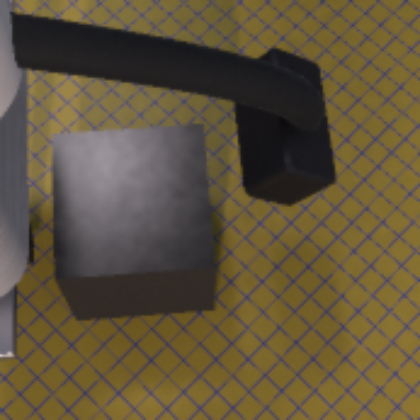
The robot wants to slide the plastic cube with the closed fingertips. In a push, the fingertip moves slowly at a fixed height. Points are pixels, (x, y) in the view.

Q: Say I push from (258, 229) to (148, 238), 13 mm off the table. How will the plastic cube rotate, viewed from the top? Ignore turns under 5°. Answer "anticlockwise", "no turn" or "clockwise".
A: no turn
